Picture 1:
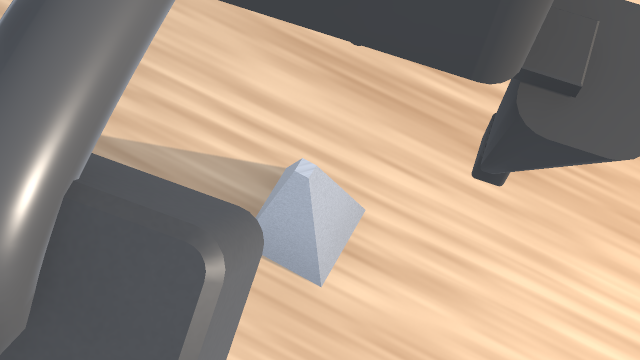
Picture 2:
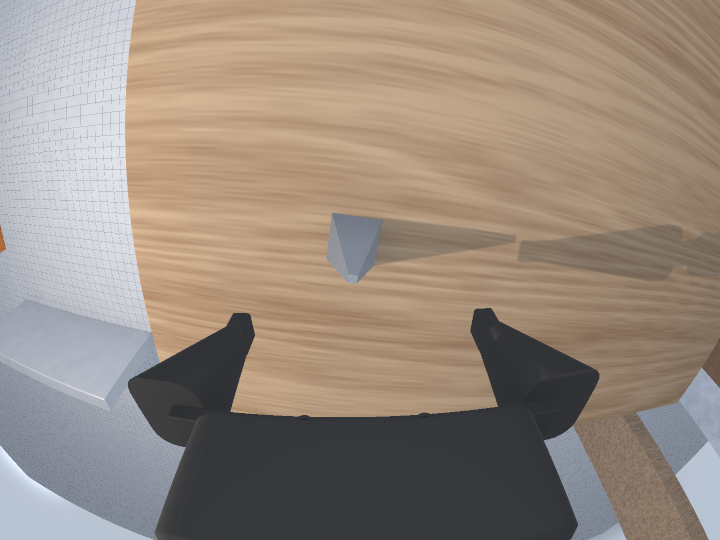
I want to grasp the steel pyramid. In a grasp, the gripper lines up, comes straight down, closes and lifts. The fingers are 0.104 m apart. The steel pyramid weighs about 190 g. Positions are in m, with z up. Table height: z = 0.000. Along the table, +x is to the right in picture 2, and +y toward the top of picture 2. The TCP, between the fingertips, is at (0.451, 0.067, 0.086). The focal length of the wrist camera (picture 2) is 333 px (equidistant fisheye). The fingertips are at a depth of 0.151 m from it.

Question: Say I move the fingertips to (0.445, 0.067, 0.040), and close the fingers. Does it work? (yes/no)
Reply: yes

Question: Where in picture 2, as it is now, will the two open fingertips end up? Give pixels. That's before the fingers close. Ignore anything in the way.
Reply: (264, 279) and (440, 276)

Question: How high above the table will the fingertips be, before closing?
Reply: 0.040 m
